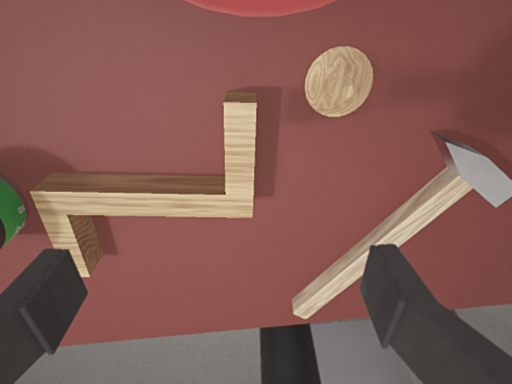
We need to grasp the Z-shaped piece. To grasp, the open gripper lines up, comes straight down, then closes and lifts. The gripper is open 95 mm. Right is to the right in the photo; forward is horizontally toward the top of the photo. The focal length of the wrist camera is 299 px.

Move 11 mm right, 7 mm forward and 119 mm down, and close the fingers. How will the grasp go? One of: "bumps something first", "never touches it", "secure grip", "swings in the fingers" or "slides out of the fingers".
secure grip

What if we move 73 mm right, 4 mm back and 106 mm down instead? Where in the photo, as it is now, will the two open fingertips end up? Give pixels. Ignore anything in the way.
(275, 150) and (421, 148)

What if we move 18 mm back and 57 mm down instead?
(143, 213) and (322, 211)

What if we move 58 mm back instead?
(121, 365) and (339, 361)
